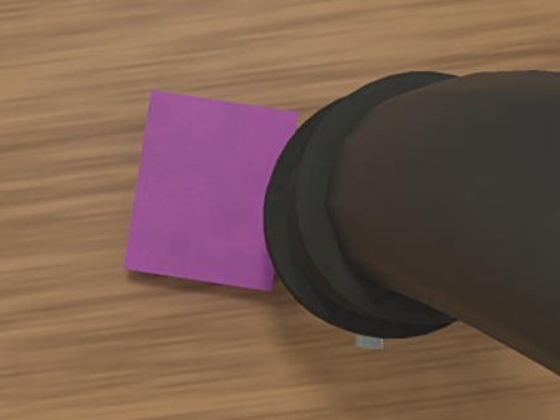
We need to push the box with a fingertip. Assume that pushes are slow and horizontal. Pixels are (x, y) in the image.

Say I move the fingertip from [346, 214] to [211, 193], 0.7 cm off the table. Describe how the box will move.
It slides along with almost no turn.
